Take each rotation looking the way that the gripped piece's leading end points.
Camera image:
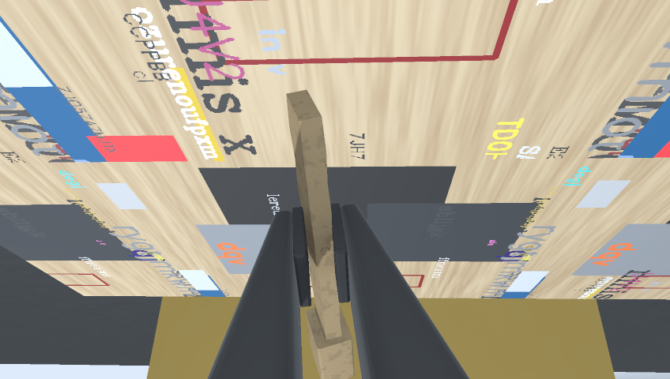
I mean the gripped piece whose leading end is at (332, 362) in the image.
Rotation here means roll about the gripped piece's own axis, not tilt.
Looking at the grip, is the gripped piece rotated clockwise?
No
